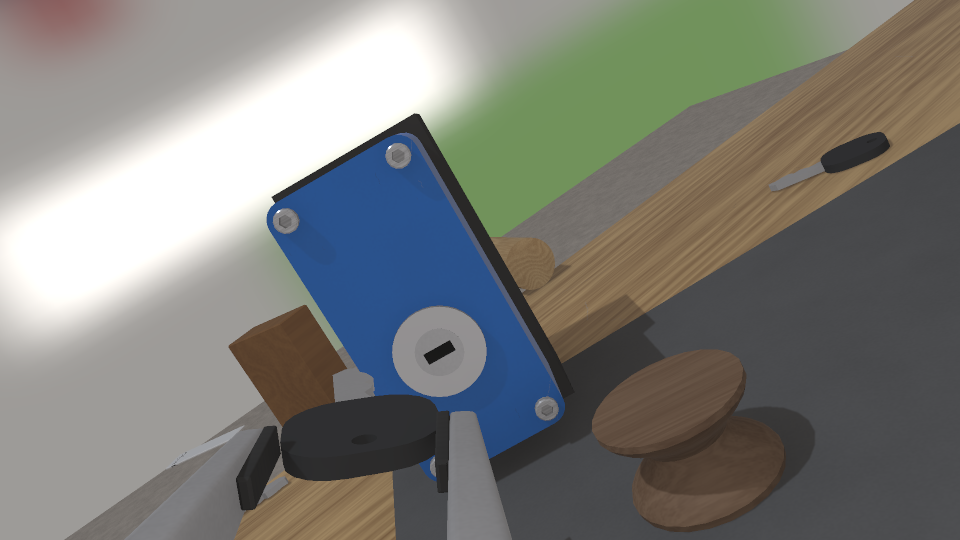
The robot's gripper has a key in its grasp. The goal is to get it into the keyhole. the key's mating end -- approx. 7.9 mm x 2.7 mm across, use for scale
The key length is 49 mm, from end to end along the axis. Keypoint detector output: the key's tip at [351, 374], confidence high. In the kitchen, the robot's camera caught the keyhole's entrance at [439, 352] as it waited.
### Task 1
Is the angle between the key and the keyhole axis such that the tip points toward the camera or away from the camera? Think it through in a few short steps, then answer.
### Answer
If it were straight, the key would be seen about 21° from end-on
It's seen about 16° from end-on
Its back end leans 21 - 16 = 5° toward the camera, so its tip points away from the camera
Final answer: away
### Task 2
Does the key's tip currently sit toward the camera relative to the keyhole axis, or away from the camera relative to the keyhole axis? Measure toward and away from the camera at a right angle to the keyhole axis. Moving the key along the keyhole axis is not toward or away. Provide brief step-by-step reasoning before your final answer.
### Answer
Tip at [351, 374], keyhole at [439, 352]
Gap along the axis ≈ 47.5 mm
Pushed straight in, it lands at [373, 315]
Its miss has a component of 24.6 px toward the camera
Scale that way ≈ 3.45 px/mm
Offset = 24.6 / 3.45 = 7.1 mm
Final answer: toward
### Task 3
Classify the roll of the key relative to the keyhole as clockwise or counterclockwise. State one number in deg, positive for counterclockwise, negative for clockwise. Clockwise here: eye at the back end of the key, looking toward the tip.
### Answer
-25
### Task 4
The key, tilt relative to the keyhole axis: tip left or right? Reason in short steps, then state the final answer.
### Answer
Tip at [351, 374]
30 mm back along its center line: [360, 421]
If it were straight, that would be at [329, 434]
The difference has a component of 27.8 px right
At about 5.83 px/mm, that's 27.8 / 5.83 = 4.8 mm
Its back end leans asin(4.8 / 30) = 9° that way, so its tip points left
Final answer: left
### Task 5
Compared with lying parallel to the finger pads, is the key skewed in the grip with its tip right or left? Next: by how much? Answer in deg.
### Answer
11° left
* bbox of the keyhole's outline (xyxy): [423, 339, 455, 364]
